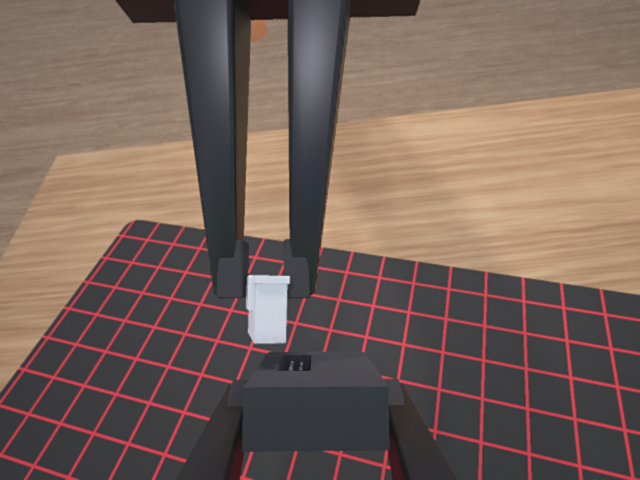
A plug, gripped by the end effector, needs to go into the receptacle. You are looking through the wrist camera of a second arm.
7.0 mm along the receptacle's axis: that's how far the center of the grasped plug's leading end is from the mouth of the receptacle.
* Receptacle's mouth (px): (295, 362)
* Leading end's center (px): (265, 337)
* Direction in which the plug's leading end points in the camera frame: [-0.02, 1.00, -0.09]
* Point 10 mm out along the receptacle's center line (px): (295, 327)
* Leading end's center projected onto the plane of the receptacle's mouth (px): (265, 362)
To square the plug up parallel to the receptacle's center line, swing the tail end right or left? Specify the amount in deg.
Left, 1°
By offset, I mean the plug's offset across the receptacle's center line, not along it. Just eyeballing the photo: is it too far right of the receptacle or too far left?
It's too far left.
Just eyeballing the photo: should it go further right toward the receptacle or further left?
It should go further right.
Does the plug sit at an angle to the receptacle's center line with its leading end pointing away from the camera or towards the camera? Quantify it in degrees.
0°
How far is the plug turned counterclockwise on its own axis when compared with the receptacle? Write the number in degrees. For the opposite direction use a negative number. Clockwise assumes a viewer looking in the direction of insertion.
13
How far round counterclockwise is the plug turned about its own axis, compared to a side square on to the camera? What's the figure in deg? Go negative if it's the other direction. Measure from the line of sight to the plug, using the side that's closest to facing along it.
6
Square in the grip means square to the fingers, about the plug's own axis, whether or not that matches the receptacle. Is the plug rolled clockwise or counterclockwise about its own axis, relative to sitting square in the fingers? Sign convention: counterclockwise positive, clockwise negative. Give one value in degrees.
15
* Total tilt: 1°
